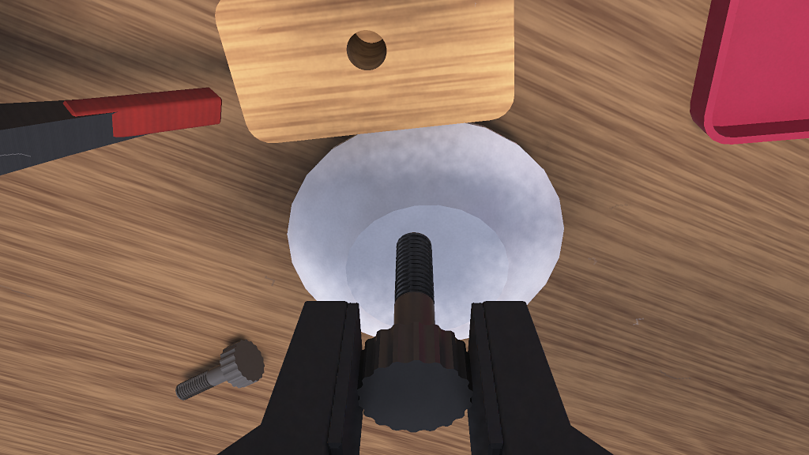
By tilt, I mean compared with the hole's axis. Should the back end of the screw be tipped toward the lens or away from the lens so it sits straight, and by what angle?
Toward the lens, 3°
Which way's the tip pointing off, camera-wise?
Toward the camera.
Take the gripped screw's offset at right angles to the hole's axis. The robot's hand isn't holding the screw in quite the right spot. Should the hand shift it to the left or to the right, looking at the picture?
It should shift it to the left.
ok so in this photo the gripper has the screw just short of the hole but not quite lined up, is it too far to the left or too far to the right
too far to the right
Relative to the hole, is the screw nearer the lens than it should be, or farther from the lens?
Farther
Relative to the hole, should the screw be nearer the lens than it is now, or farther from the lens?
Nearer
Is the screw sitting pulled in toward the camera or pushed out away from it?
Pushed out away from the camera, 32.3 mm.
